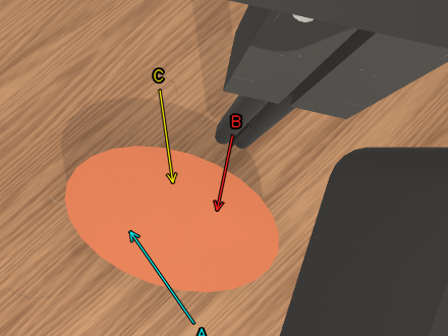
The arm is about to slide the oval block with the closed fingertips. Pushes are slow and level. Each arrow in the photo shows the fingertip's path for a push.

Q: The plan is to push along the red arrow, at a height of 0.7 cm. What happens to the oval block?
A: It slides, and turns clockwise by about 20° (seen from above).
